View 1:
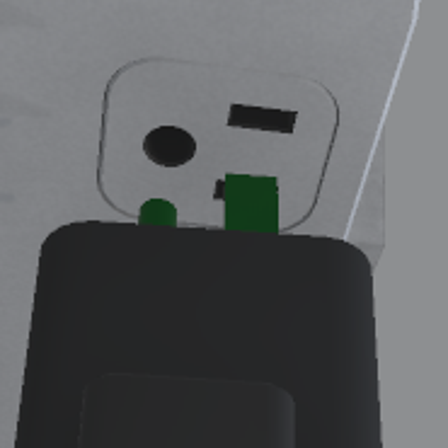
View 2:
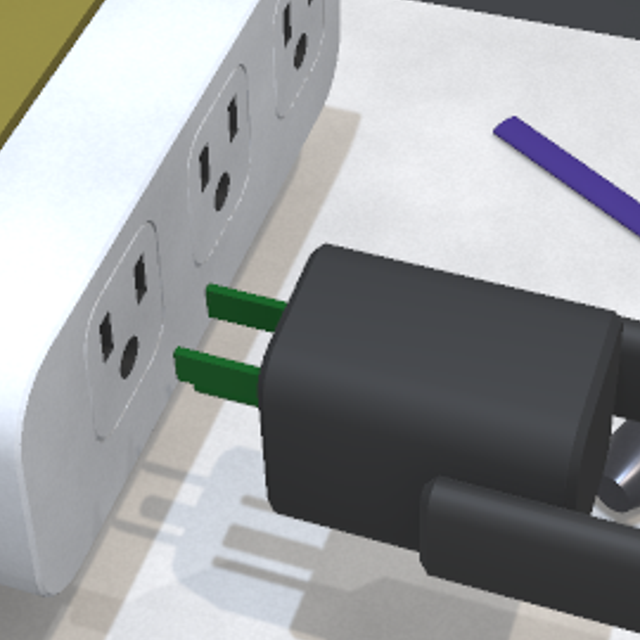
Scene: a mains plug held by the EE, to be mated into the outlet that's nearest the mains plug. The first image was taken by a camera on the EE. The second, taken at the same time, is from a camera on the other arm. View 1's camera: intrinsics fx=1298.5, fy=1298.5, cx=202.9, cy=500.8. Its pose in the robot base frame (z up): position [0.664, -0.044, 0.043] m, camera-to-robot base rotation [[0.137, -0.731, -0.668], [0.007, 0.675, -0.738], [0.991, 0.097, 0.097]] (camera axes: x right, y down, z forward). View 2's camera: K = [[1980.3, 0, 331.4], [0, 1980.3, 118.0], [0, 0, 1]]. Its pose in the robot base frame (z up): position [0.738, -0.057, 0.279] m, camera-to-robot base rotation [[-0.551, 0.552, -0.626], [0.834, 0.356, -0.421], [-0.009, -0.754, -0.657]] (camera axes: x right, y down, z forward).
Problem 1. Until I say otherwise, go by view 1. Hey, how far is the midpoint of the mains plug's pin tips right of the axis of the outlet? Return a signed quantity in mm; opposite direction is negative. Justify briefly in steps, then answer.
Tip at [205, 212], outlet at [214, 152]
Gap along the axis ≈ 11.1 mm
Pushed straight in, it lands at [207, 151]
Its miss has a component of 6.9 px left
Scale that way ≈ 7.72 px/mm
Offset = 6.9 / 7.72 = 0.9 mm
So: -0.9
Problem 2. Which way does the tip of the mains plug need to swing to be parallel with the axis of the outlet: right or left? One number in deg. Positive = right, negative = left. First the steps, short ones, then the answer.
Tip at [205, 212]
20 mm back along its center line: [200, 335]
If it were straight, that would be at [200, 335]
The difference has a component of 0.0 px right
At about 8.58 px/mm, that's 0.0 / 8.58 = 0.0 mm
Its back end leans asin(0.0 / 20) = 0° that way
So: 0
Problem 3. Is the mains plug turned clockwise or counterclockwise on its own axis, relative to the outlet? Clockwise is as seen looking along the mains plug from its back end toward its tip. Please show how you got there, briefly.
Across its tip, its midline runs from [139, 208] to [270, 217]
Matched to the outlet, that would run from [140, 205] to [269, 220]
So it's rolled about 4° counterclockwise
So: counterclockwise
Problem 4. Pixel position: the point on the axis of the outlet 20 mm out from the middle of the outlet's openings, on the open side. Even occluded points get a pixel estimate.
[210, 266]
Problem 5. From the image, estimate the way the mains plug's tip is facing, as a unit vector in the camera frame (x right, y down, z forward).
[0.03, -0.84, 0.55]
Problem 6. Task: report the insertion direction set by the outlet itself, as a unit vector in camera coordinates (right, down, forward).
[0.03, -0.84, 0.55]
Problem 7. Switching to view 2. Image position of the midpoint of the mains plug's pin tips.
[194, 352]
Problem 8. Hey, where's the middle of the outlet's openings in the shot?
[126, 331]
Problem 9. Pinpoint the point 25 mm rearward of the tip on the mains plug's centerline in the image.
[350, 392]
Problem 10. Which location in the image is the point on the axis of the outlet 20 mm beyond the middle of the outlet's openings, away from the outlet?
[248, 362]
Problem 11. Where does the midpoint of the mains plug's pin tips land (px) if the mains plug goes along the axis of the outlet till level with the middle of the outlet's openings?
[126, 335]
